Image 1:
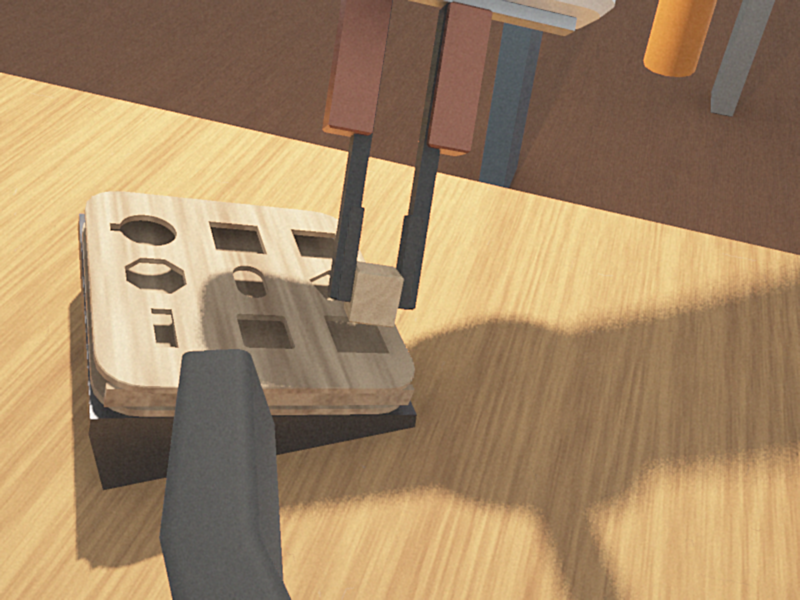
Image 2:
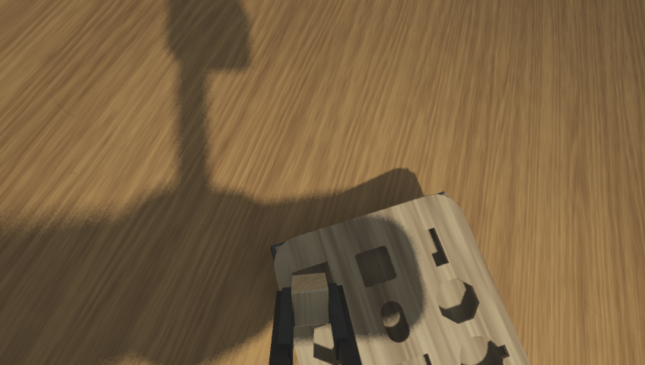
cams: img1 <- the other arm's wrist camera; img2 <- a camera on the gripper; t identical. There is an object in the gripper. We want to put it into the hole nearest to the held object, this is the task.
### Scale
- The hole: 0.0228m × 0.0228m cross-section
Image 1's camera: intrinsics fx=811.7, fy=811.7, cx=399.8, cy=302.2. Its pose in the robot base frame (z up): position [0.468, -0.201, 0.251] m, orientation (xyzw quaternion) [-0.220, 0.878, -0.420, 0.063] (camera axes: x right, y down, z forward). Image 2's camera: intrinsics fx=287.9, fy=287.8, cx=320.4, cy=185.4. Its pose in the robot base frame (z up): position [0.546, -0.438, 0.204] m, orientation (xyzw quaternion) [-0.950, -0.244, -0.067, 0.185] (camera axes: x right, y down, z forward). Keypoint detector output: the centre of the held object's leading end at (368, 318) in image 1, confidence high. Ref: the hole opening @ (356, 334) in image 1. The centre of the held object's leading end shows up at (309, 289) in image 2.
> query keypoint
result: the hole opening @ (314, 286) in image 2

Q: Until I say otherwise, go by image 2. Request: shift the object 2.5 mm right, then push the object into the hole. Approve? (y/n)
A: No. Tilt the object's back end 5 degrees left and 20 degrees toward the top of the picture, pivoting on its leading end. Twist it 13 degrees counterclockwise, as seen from its back end. Then make that move, and guide it straight in.
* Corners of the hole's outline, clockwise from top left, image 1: (323, 315), (373, 317), (389, 353), (337, 352)
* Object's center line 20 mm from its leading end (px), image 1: (377, 271)
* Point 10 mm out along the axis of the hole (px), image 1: (363, 315)
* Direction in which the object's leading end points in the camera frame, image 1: [-0.19, 0.95, 0.25]
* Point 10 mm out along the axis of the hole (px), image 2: (314, 287)
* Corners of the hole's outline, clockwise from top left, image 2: (291, 273), (327, 261), (339, 299), (301, 312)
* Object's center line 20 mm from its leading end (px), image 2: (310, 307)
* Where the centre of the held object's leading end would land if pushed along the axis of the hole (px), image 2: (310, 287)
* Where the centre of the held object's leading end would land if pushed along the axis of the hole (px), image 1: (362, 334)
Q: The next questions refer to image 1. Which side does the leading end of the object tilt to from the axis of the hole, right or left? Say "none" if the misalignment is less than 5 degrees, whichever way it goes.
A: Right
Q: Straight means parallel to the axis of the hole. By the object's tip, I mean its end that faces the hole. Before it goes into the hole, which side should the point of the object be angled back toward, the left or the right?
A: It should be angled back toward the left.
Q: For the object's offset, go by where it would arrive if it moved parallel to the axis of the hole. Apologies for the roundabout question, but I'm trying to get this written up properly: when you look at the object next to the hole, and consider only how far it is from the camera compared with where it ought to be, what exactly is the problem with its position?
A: It's too far from the camera
